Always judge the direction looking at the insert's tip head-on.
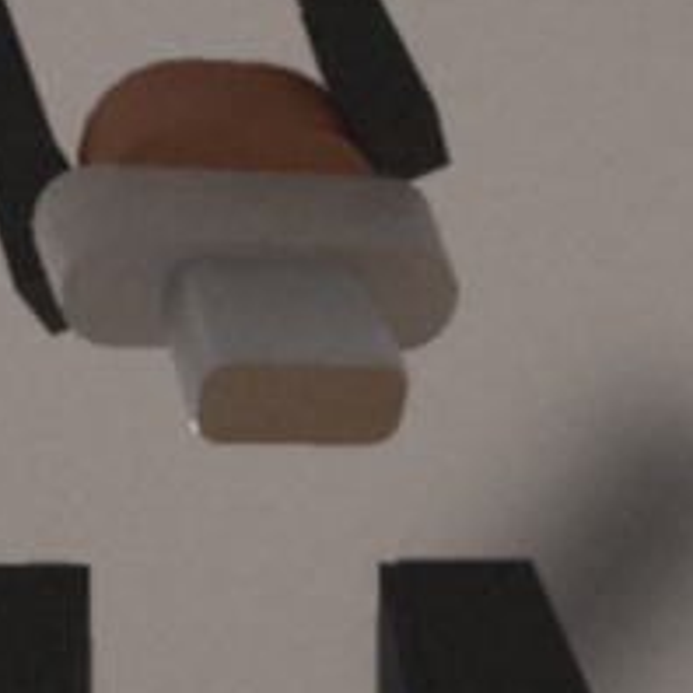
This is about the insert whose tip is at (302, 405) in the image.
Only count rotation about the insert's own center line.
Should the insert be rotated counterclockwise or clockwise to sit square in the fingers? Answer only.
Counterclockwise
